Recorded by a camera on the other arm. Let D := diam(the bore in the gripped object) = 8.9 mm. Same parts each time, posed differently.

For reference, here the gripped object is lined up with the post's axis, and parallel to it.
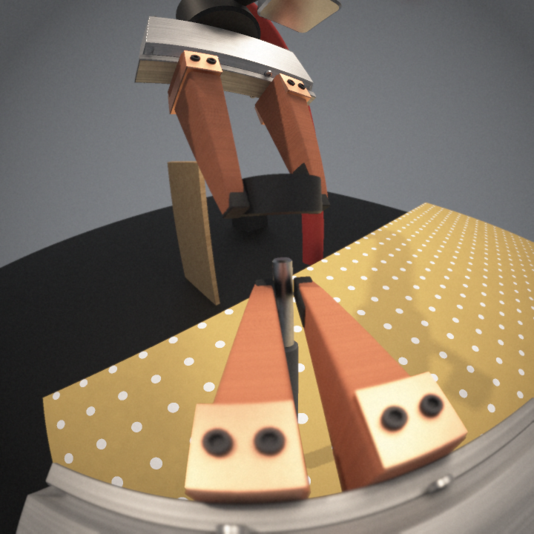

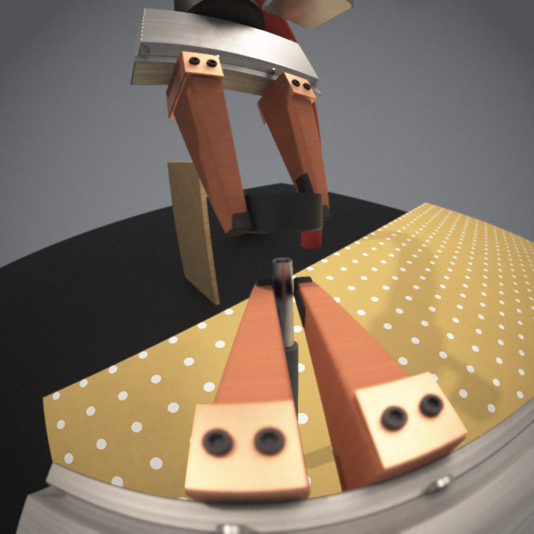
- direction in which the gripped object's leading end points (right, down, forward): [0.04, 0.97, 0.24]

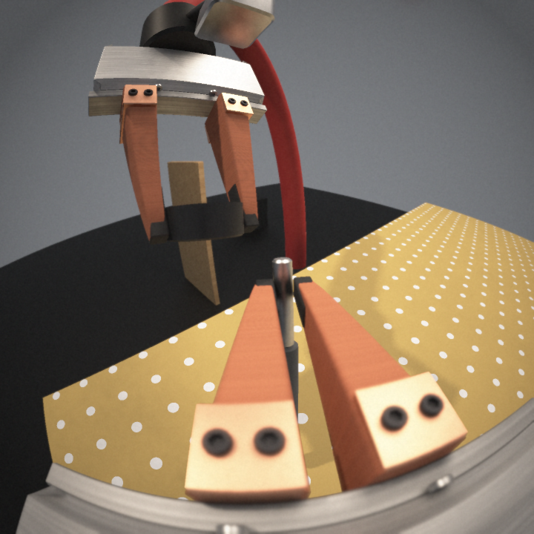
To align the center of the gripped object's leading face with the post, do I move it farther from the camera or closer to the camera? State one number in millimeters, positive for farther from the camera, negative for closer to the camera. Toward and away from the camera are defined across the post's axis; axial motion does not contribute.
-8.9
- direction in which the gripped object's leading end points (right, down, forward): [0.04, 0.98, 0.21]

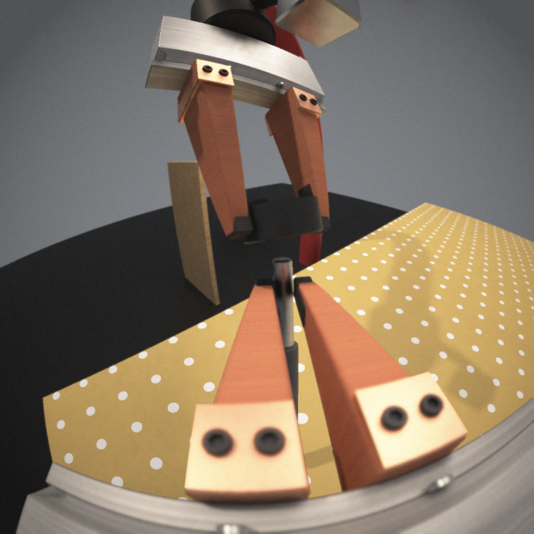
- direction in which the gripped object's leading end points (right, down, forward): [0.18, 0.97, 0.15]

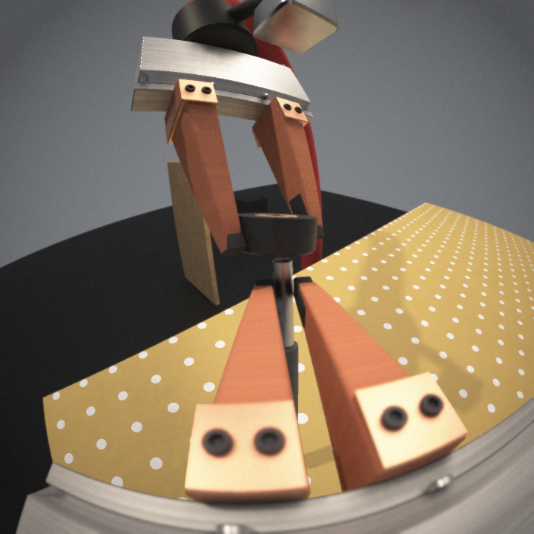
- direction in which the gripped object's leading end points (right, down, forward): [-0.03, 0.96, 0.26]

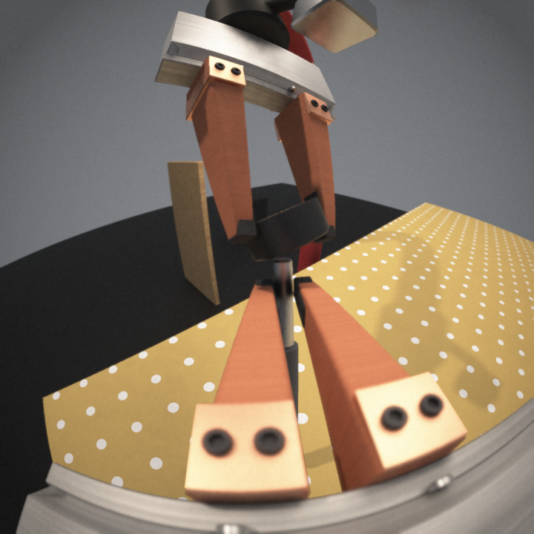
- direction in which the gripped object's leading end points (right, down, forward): [0.40, 0.90, 0.20]

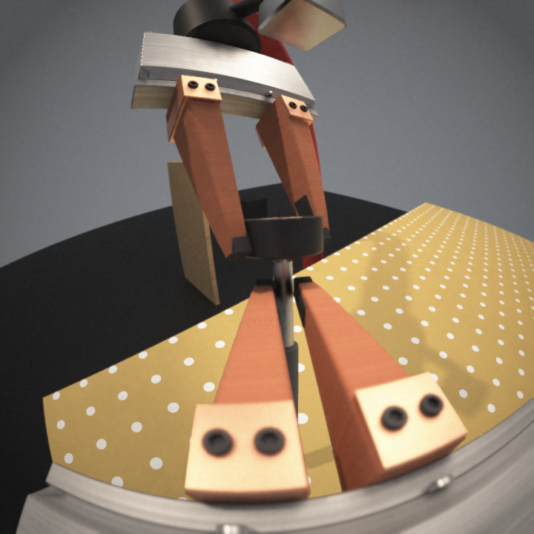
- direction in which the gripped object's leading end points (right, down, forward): [0.05, 0.97, 0.22]

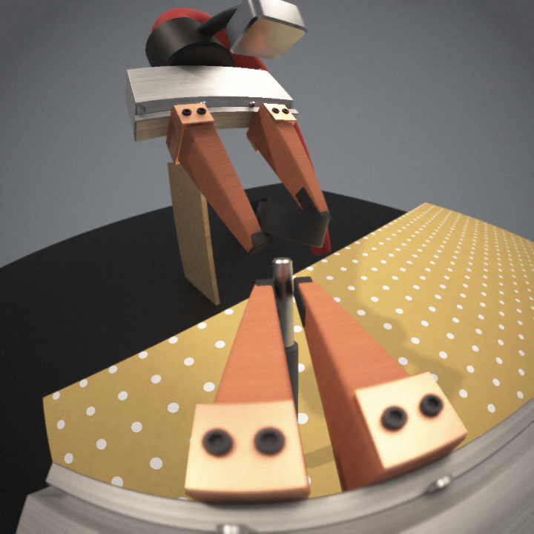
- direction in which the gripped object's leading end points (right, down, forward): [-0.24, 0.96, 0.16]
